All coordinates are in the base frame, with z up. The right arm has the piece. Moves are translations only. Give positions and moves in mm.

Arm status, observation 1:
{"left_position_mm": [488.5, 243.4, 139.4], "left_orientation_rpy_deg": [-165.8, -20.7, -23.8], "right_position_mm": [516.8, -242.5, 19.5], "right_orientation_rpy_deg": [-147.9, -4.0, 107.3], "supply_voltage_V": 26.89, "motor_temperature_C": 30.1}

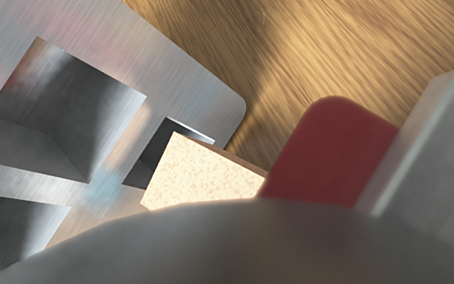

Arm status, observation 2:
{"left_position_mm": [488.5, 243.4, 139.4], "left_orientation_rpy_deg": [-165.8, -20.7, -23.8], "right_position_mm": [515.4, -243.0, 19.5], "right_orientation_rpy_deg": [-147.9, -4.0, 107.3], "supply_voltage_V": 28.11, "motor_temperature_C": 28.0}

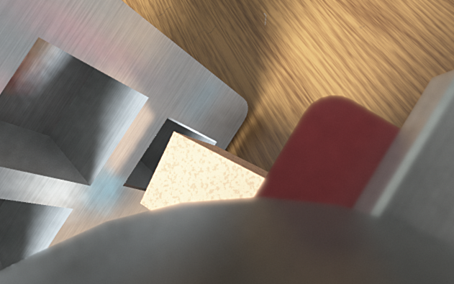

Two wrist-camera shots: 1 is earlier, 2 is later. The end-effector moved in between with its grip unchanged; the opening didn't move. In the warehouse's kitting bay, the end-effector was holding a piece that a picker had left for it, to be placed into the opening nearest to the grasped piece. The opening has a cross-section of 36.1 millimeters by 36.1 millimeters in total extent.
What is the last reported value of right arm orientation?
[-147.9, -4.0, 107.3]
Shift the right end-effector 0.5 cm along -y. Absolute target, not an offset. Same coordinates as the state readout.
[515.4, -248.0, 19.5]
